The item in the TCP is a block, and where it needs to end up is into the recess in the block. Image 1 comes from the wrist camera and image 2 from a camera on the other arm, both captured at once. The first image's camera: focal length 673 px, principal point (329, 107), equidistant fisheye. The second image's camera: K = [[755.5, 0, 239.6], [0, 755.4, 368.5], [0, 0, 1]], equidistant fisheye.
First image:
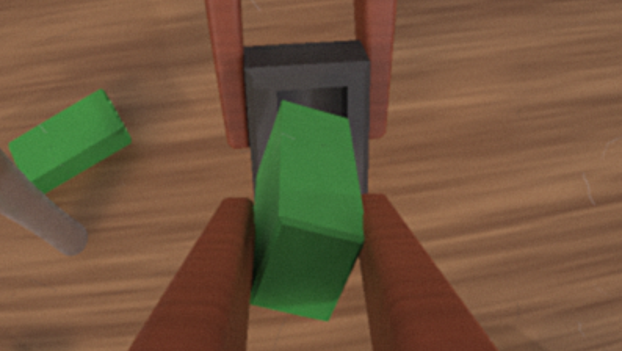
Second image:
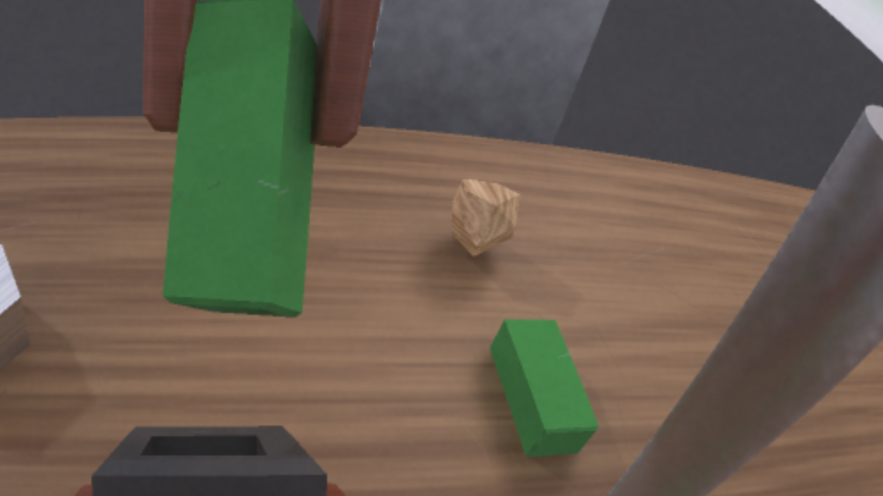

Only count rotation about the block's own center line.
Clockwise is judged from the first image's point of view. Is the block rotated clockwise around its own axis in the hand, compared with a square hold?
Yes

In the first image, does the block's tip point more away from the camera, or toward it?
Away
